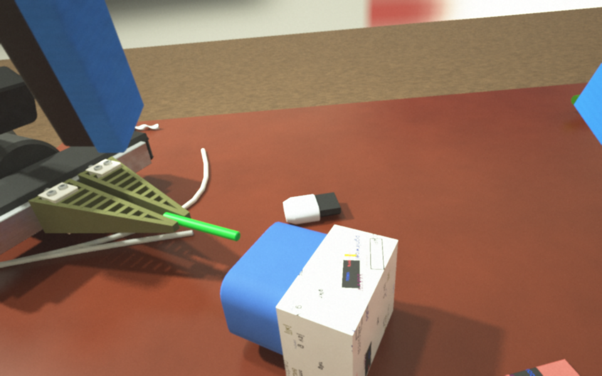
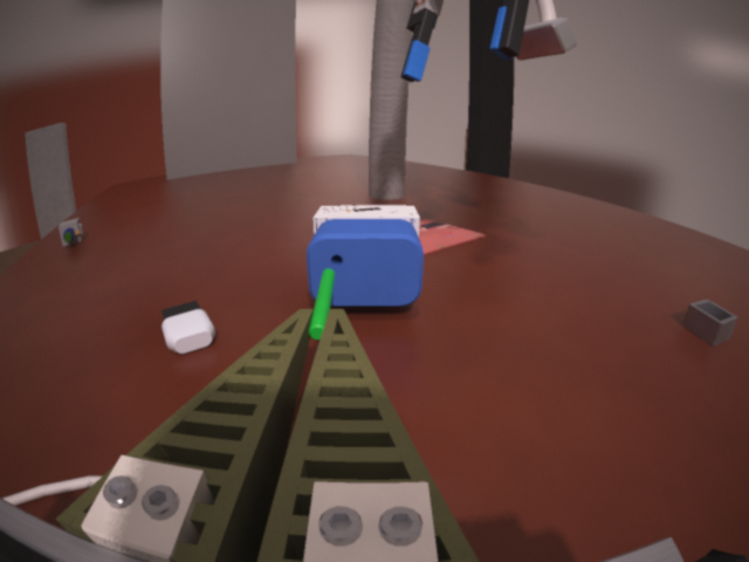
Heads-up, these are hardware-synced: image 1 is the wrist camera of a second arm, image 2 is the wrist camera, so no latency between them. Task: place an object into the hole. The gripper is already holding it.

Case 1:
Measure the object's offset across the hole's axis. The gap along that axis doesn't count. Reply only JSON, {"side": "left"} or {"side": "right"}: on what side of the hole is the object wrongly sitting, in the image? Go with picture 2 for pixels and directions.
{"side": "left"}
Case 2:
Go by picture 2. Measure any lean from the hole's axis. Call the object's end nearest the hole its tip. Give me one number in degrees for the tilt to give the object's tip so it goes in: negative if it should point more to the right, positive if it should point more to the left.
-2°
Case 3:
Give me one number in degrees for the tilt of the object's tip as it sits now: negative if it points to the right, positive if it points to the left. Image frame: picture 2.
+2°
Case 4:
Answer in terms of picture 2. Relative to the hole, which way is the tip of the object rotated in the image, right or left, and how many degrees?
Left, 2 degrees
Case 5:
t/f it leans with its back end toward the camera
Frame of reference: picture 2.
true
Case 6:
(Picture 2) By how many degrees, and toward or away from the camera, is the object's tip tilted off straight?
2 degrees, away from the camera.
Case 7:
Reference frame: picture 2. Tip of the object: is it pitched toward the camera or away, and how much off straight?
Away, 2°
